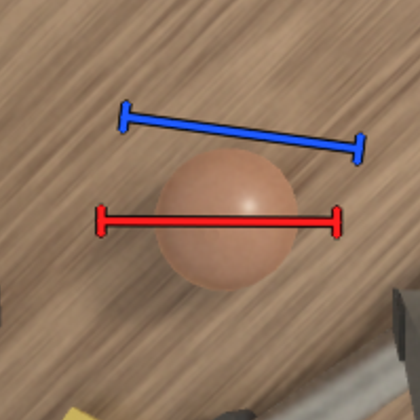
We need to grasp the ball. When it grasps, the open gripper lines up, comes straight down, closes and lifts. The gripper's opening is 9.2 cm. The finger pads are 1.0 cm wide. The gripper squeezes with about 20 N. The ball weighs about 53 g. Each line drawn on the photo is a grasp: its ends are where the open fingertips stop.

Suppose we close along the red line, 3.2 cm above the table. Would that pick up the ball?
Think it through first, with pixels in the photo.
Open fingertips: (101, 220) and (336, 222)
Way in: clear.
The fingers overlap it by 2.3 cm from their tips.
Width at the pads: 5.3 cm
Once gripped, the pads press on it about 10° from head-on.
Weight: about 53 g
Center of mass: (228, 218), 0.1 cm horizontally from the middle of where it's gripped
The pads can hold that.
Answer: Yes
